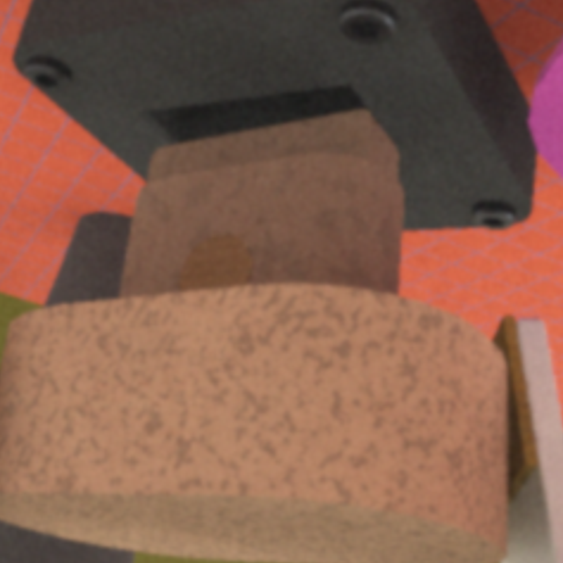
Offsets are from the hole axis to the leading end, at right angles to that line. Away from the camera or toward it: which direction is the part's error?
Toward the camera.

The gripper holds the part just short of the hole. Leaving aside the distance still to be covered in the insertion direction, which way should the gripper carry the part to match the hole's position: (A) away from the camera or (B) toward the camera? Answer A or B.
A

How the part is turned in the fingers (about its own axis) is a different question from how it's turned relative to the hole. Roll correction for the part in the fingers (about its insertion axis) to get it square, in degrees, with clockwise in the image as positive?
30°

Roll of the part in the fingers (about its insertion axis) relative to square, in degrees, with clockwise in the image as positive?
-30°

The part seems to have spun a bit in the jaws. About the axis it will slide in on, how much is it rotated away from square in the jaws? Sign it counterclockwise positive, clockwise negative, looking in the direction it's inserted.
30°

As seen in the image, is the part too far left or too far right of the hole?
Too far right

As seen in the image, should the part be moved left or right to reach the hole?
Left

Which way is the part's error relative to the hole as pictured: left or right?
Right

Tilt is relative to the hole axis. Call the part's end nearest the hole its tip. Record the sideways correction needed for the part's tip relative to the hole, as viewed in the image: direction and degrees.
Right, 5°

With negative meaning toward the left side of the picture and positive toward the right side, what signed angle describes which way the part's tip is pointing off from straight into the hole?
-5°
